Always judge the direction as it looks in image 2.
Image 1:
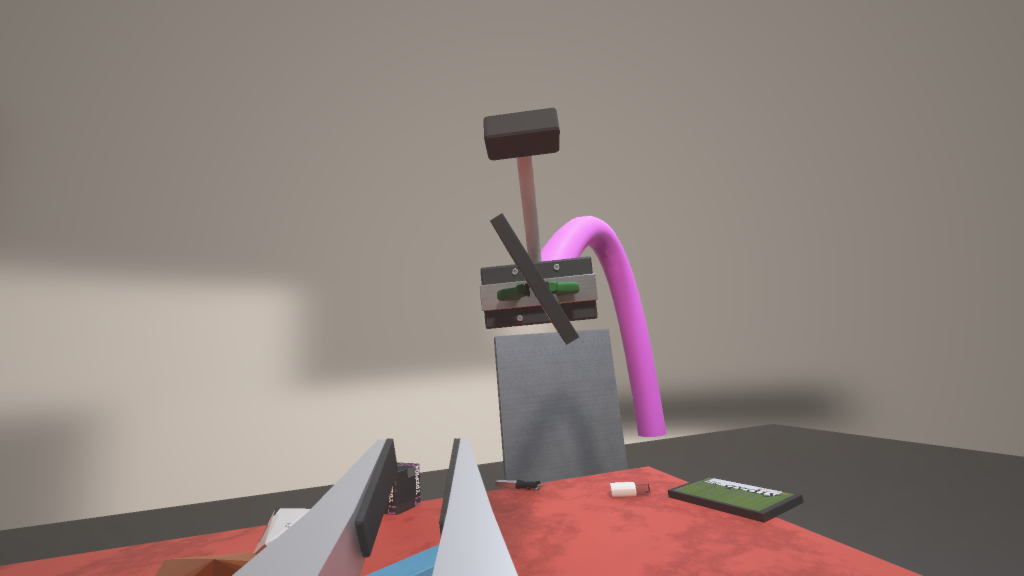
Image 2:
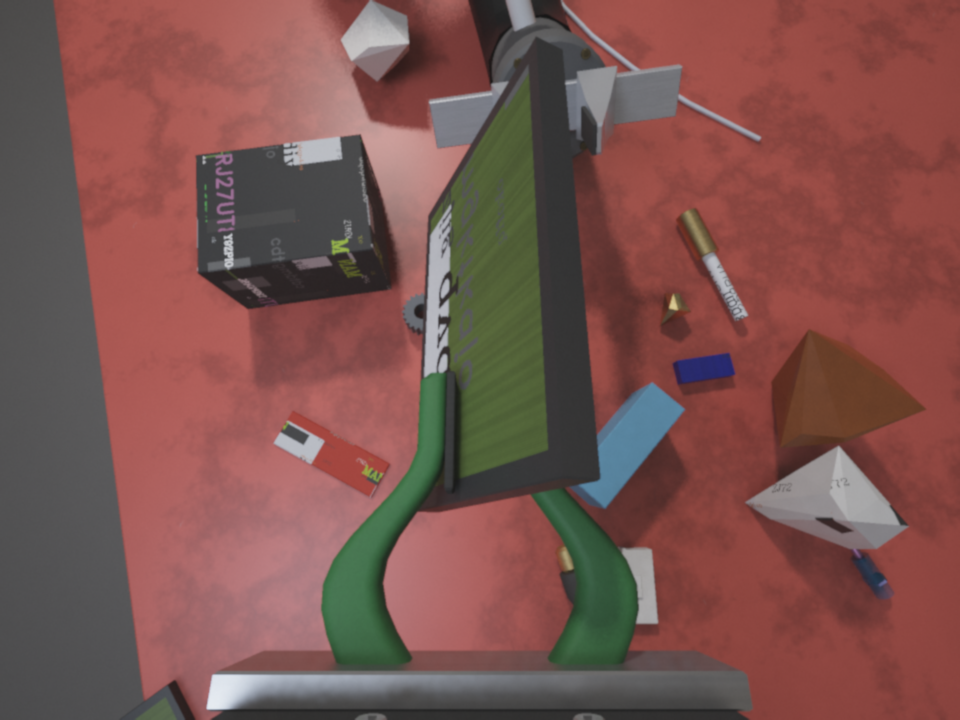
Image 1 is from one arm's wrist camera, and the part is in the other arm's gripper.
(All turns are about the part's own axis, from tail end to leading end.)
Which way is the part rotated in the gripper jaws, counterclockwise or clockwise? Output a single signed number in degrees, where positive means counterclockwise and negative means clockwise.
-26

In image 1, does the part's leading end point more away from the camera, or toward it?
toward

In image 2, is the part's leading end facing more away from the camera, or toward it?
away

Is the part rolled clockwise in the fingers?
yes
